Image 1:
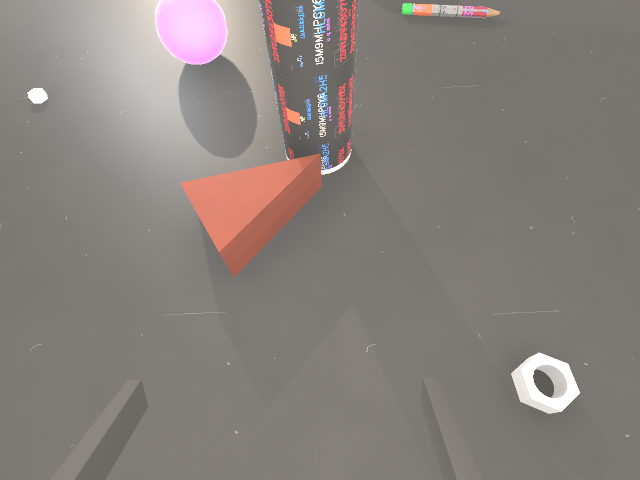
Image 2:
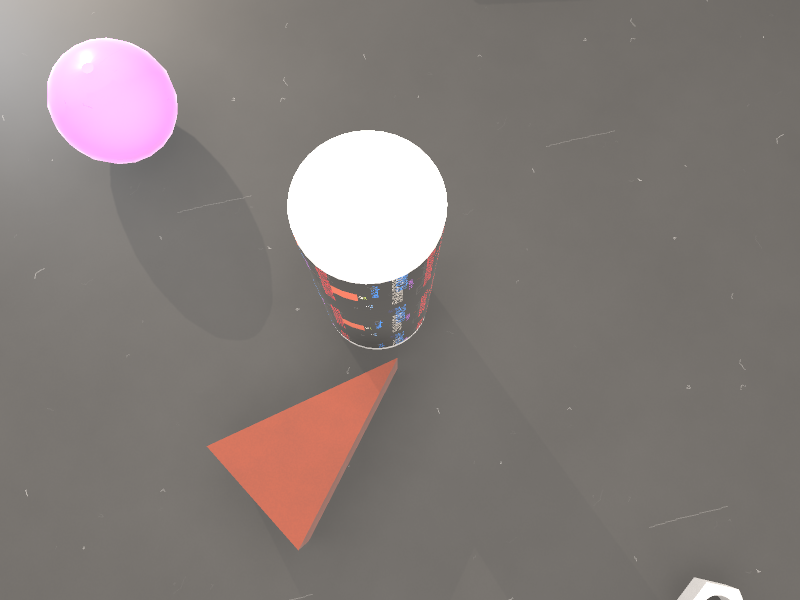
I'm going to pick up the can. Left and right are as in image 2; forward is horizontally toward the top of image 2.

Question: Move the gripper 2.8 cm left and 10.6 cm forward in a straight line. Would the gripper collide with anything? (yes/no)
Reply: no
